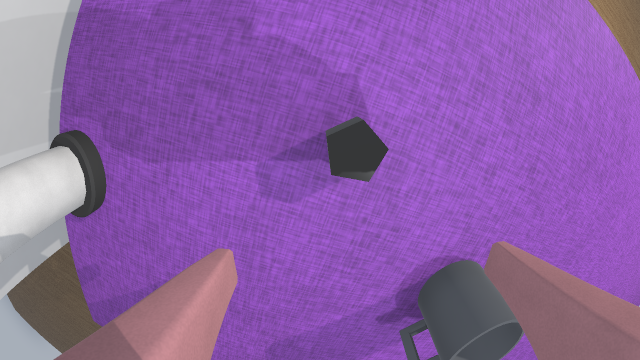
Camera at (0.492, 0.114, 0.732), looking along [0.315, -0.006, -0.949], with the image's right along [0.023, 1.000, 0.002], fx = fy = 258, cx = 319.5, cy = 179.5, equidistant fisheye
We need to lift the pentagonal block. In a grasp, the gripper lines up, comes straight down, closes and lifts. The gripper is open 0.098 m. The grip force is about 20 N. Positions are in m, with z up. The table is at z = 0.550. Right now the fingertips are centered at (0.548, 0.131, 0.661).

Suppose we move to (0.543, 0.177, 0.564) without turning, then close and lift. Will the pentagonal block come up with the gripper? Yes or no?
No
